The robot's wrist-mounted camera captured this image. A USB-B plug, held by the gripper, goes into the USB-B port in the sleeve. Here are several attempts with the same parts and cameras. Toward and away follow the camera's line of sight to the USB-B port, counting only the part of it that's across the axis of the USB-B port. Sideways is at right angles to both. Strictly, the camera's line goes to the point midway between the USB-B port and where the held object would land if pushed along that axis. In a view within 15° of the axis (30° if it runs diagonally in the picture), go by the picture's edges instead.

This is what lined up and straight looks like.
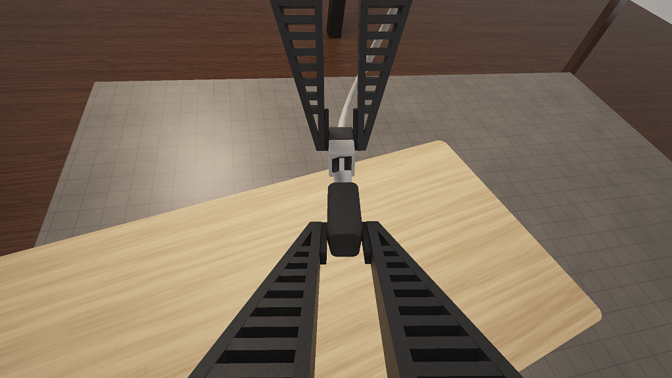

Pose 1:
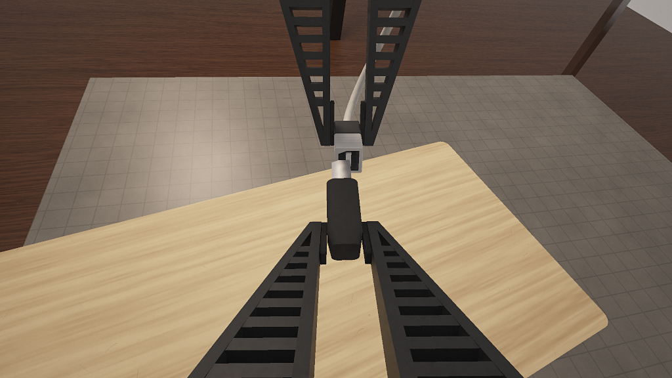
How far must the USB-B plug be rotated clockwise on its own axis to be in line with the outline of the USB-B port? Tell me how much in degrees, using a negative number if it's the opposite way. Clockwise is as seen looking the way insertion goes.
+1

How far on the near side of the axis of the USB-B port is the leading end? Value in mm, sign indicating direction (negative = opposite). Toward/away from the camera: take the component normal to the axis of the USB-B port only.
-0.2

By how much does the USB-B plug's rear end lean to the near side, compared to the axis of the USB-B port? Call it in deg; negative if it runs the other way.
-14

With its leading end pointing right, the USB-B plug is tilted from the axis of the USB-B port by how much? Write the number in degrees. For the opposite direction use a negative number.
-1

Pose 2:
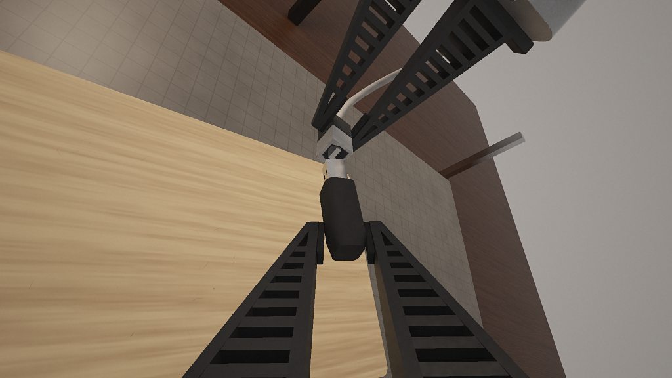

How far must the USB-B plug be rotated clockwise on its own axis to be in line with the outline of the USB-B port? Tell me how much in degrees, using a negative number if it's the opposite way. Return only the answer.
+22

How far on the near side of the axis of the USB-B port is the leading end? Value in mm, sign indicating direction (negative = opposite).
+2.2

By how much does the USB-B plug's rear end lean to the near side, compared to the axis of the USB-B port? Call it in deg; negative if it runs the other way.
-16

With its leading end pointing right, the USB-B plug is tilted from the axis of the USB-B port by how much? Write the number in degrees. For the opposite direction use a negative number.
-8

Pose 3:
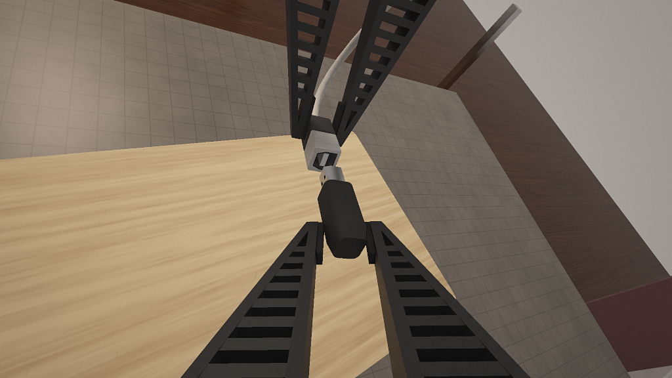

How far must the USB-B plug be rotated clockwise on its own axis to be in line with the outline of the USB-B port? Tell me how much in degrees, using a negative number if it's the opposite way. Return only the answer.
-1

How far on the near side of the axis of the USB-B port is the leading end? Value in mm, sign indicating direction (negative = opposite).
-2.5

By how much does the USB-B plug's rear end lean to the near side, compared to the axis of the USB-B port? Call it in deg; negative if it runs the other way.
0

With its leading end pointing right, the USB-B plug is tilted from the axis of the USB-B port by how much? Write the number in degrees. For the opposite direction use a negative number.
+1

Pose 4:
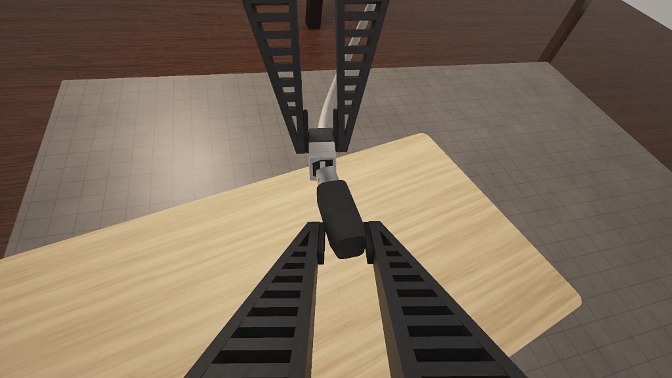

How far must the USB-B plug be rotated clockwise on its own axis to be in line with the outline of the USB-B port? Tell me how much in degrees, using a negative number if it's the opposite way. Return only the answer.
0

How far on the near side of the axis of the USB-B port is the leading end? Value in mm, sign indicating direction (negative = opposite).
+1.5

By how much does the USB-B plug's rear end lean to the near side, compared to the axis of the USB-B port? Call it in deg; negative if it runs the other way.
-5

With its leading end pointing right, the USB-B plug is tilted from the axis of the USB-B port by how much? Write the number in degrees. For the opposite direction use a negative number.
-10

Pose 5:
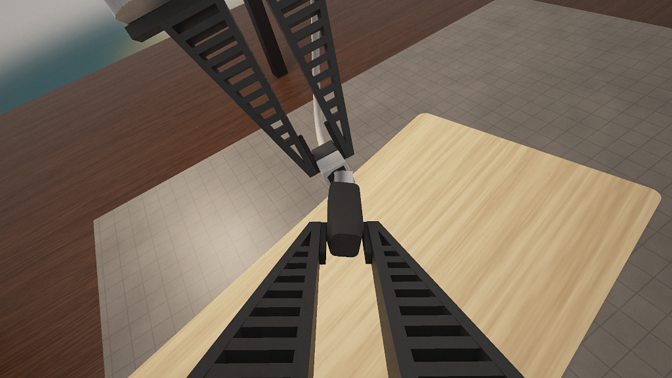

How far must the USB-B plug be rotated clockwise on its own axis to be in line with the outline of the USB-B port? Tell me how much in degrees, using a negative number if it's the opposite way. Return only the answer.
-31

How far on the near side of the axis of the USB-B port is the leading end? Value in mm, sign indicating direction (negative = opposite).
+2.1

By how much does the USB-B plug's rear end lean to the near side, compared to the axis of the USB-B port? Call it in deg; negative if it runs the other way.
0

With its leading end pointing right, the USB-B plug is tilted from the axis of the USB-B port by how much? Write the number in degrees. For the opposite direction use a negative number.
+15

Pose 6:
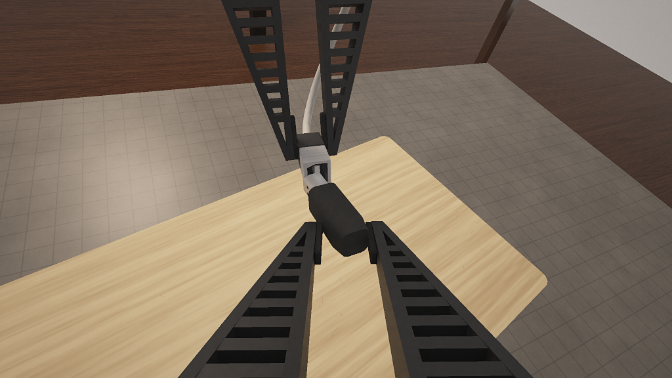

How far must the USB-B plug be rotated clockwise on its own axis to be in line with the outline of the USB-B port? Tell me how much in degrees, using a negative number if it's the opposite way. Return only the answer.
0

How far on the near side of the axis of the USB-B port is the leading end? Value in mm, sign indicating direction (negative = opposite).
-0.7

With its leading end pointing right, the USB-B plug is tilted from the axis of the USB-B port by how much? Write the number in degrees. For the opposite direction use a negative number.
-12

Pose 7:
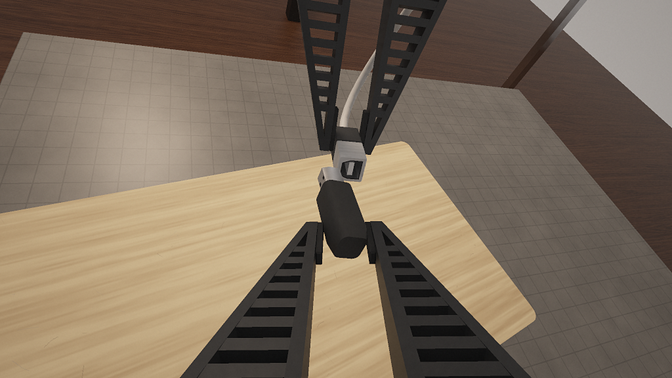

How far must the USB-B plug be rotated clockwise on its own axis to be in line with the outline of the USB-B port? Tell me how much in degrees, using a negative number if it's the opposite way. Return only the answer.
-12

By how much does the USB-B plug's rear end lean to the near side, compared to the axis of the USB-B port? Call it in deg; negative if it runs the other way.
-4

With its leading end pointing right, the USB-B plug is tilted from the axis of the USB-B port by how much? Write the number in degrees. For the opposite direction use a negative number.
-6
